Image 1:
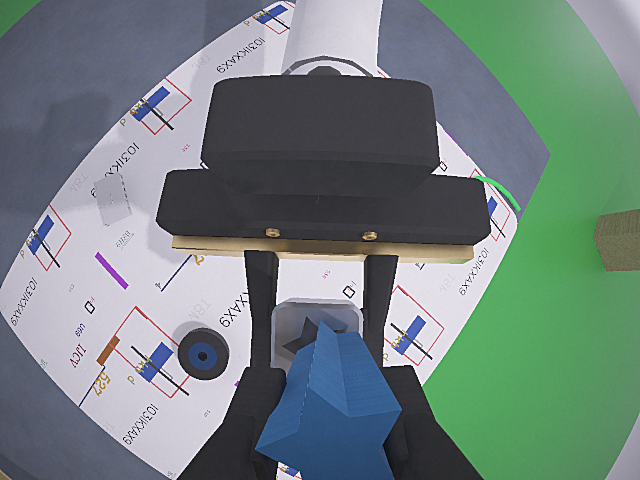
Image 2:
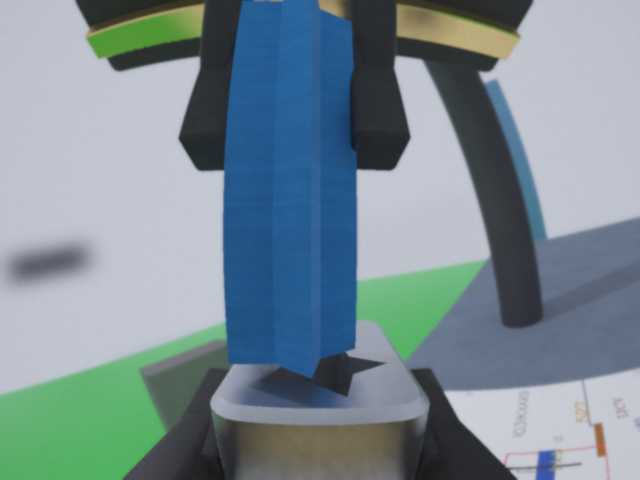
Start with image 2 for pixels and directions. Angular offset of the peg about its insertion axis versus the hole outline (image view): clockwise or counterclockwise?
counterclockwise
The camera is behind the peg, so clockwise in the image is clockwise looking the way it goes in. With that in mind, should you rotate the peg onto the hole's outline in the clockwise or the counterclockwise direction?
Rotate it in the clockwise direction.
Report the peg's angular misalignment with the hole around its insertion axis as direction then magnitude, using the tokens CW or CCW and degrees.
CCW 2.7
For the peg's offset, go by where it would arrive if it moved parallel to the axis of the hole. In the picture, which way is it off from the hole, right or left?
left
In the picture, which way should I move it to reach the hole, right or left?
right
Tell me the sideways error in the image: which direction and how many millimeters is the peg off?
Left, 5 mm
